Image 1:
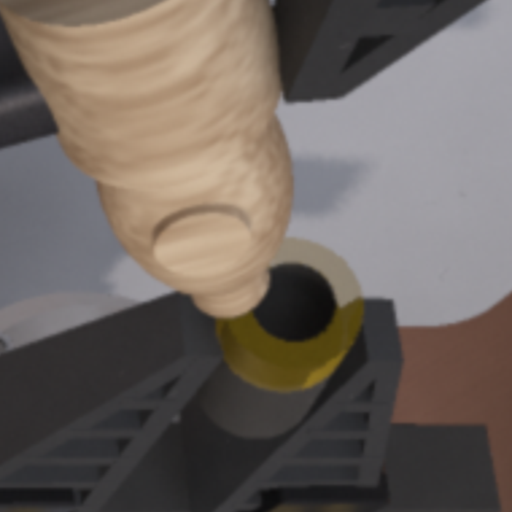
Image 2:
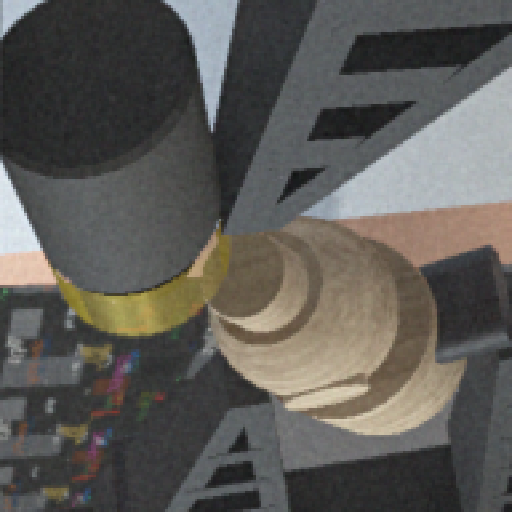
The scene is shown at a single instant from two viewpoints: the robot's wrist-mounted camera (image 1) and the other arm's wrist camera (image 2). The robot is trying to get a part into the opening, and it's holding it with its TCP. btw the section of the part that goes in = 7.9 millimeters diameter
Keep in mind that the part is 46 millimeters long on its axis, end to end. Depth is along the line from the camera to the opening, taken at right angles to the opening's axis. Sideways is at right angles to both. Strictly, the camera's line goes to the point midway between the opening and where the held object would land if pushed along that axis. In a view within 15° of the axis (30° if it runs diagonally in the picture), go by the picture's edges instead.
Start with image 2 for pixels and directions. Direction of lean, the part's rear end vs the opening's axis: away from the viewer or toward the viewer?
away
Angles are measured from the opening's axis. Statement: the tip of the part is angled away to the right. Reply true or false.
false
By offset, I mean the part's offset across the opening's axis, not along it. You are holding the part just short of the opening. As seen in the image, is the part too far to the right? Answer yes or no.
Yes
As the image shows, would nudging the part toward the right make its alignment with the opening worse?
Yes
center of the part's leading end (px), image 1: (229, 284)
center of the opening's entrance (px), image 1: (293, 302)
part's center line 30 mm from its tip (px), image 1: (160, 75)
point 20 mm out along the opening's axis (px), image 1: (338, 211)
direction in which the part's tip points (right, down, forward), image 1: [0.30, 0.41, 0.86]
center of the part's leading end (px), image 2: (242, 275)
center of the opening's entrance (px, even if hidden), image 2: (141, 254)
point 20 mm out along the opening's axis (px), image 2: (174, 355)
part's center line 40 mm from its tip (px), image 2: (369, 345)
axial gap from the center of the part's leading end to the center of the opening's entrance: 6.5 mm
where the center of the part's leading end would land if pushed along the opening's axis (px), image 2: (235, 237)
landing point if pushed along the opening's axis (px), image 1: (220, 310)
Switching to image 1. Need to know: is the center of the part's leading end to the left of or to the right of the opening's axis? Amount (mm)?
left, 6.6 mm
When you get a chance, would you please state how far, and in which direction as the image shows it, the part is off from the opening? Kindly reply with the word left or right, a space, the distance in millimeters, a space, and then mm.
left 6.6 mm
